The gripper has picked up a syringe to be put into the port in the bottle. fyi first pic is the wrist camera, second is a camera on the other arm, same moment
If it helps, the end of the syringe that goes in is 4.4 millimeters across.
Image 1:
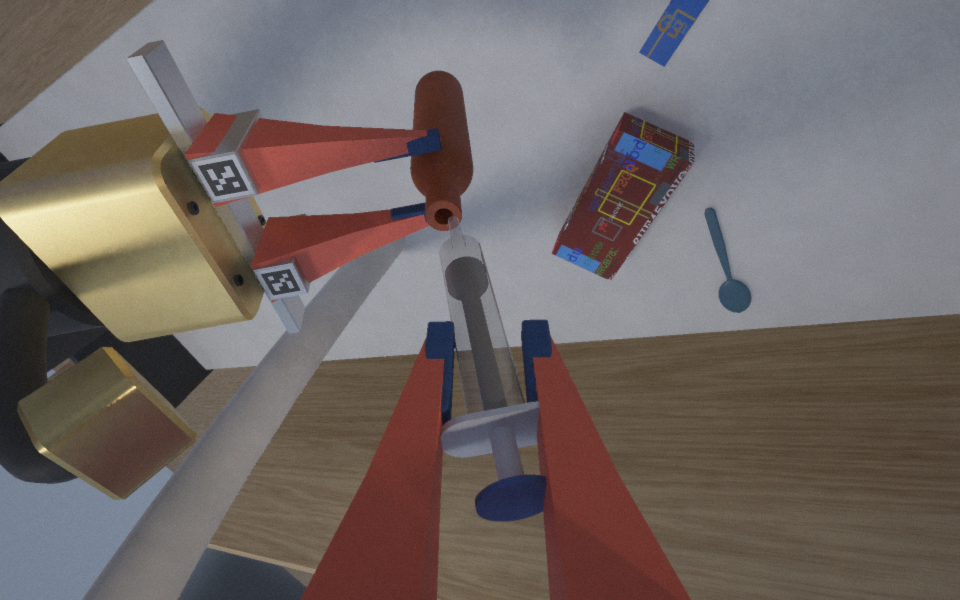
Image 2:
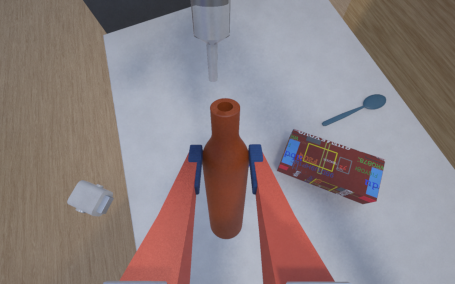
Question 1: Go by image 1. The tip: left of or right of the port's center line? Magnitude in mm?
right, 3.2 mm

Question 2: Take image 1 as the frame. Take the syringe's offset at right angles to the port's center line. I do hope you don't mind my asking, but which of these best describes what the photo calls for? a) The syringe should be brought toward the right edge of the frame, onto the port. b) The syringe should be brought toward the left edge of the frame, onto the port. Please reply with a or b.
b

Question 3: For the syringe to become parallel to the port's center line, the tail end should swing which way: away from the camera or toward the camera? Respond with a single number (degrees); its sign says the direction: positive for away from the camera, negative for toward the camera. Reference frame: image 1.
0

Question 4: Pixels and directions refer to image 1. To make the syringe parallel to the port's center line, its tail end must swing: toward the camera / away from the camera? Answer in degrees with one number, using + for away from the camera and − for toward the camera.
0

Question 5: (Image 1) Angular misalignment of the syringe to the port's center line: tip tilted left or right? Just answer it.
left

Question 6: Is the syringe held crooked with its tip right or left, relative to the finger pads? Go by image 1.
left

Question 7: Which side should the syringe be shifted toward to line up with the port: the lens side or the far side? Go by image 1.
the far side

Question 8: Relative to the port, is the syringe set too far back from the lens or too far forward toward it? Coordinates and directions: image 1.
Too far forward toward the lens, 5.3 mm.
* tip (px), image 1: (453, 220)
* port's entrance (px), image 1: (443, 216)
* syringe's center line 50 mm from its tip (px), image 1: (477, 326)
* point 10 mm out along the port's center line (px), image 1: (444, 232)
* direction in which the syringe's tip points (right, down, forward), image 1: [-0.15, -0.67, 0.73]
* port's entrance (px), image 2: (225, 106)
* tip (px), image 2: (213, 80)
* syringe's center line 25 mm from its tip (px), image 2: (211, 11)
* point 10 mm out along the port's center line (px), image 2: (224, 86)
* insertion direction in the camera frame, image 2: [0.02, 0.69, 0.72]
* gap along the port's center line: 10.8 mm
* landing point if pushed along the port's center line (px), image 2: (214, 101)
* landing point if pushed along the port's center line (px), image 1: (452, 203)

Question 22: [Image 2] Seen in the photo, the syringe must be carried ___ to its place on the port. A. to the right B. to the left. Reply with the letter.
A

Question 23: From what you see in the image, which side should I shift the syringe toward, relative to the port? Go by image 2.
The right
